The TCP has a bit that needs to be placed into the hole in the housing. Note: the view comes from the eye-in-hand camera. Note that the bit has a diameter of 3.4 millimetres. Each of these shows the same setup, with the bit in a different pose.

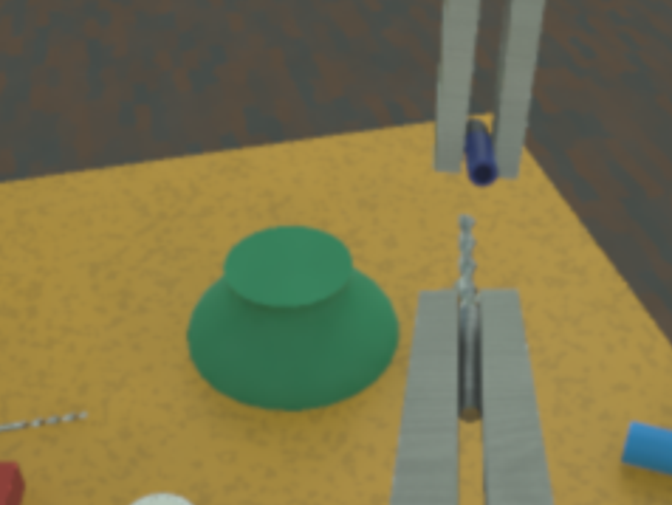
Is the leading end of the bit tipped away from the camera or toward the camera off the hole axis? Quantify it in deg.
Away, 2 deg
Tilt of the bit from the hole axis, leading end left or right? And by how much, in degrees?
Right, 4 deg
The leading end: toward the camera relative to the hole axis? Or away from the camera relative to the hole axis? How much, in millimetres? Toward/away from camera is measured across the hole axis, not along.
Toward, 6.6 mm
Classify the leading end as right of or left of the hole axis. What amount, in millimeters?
Left, 4.9 mm
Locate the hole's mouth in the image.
(483, 174)
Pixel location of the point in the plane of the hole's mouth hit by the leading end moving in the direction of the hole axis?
(456, 151)

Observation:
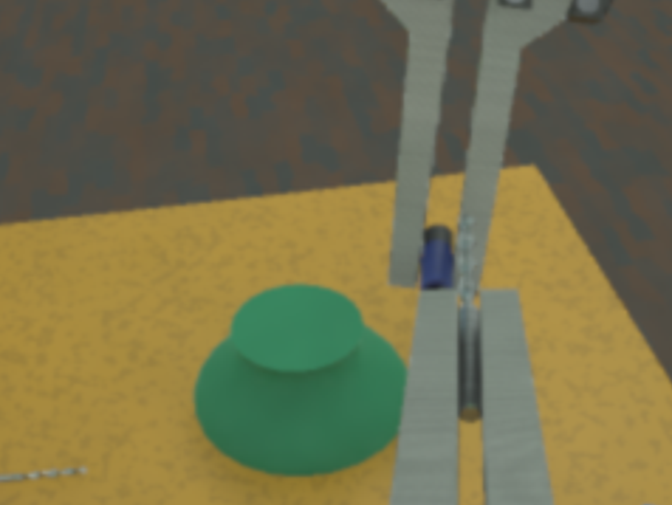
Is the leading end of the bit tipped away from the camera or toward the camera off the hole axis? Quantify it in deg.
0 deg
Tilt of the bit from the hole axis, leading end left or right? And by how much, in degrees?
0 deg
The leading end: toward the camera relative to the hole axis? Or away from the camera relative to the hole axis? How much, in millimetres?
Toward, 18.4 mm
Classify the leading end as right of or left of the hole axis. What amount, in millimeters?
Right, 6.0 mm
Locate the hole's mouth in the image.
(435, 292)
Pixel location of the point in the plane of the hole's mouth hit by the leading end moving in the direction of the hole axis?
(467, 211)

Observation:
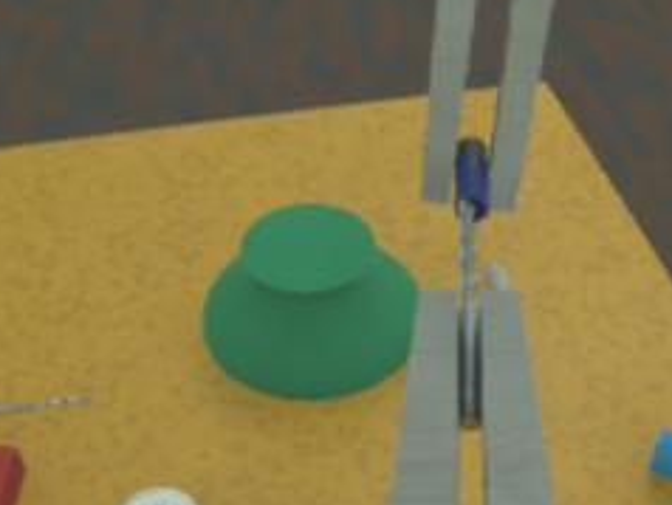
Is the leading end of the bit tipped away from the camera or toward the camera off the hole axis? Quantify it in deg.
0 deg
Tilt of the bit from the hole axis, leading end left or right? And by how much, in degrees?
0 deg
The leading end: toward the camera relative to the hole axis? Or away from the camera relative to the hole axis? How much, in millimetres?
Toward, 1.0 mm
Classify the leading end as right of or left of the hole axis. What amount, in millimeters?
Left, 0.8 mm
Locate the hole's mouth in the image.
(472, 208)
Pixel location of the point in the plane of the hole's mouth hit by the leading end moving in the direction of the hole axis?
(467, 204)
